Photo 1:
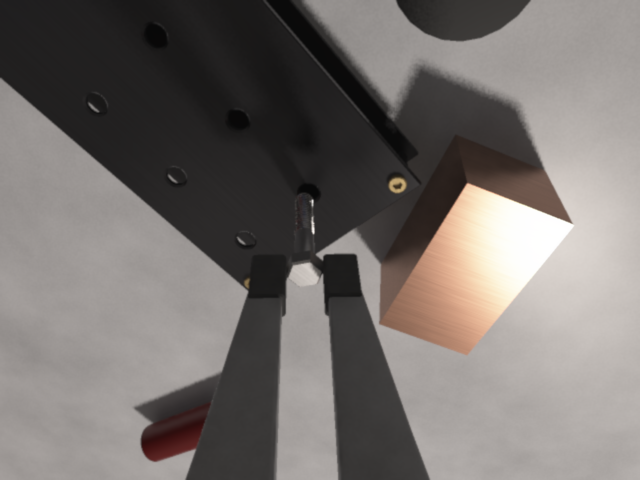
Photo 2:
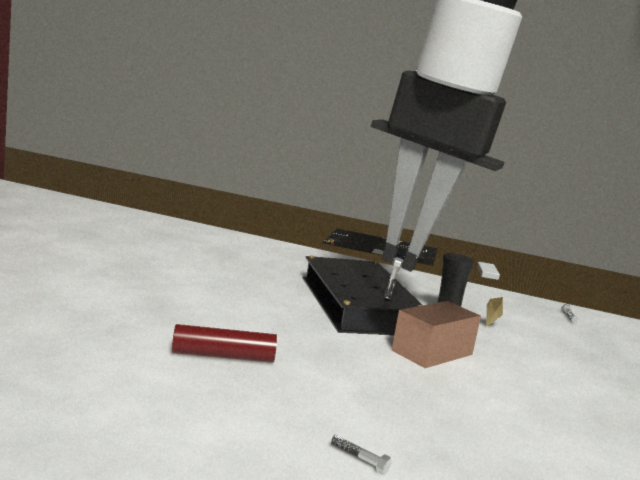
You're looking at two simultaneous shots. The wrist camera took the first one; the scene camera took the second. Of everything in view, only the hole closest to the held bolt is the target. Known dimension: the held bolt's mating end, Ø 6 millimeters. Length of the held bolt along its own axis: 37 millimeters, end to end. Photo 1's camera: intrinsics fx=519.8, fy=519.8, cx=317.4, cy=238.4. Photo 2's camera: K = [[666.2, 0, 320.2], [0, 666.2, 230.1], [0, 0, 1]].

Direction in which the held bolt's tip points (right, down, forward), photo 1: [-0.03, -0.62, 0.78]
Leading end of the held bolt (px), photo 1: [303, 200]
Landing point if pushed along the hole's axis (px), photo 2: [386, 300]
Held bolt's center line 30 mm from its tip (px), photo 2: [396, 266]
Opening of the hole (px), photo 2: [388, 300]
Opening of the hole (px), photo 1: [309, 193]
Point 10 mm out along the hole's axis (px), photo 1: [305, 209]
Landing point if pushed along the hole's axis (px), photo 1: [305, 195]
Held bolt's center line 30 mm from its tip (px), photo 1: [304, 258]

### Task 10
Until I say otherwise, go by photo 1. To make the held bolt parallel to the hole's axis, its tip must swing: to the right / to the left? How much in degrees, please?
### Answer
Right, 9 degrees

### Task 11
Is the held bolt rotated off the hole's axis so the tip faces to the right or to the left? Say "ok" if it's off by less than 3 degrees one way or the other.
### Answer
Left
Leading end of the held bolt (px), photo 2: [387, 297]

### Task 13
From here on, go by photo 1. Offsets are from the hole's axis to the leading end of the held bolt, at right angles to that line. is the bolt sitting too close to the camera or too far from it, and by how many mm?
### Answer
too far from the camera, 1.3 mm

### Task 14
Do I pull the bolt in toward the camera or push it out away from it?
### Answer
Pull it in toward the camera, 1.3 mm.
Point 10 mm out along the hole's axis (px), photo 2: [390, 289]
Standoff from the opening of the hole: 2.9 mm

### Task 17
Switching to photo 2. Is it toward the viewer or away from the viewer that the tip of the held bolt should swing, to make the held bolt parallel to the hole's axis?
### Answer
Toward

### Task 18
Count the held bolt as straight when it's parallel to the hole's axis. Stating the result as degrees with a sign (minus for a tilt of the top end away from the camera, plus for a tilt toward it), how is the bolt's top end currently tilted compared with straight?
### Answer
+6°
